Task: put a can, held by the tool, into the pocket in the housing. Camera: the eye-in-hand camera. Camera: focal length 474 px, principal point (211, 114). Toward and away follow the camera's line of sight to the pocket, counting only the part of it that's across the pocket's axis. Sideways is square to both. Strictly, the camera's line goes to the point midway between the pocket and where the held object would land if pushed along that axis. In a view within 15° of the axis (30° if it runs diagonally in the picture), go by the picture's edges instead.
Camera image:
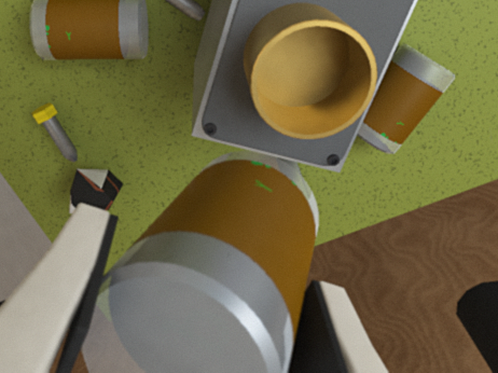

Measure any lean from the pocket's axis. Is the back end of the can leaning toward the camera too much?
Yes

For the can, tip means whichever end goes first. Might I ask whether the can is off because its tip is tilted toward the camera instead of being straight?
No

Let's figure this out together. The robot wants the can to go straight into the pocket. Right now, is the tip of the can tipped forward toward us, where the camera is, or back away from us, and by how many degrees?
Back away from us, 15 degrees.

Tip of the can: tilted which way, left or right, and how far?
15° to the right

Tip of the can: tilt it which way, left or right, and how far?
15° to the left

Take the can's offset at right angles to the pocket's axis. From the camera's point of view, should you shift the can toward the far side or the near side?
The near side

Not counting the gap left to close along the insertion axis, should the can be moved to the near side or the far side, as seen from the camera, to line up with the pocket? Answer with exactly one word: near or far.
near

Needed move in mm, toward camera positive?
15.4 mm

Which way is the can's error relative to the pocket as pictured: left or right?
Left

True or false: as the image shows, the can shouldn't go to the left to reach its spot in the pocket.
True
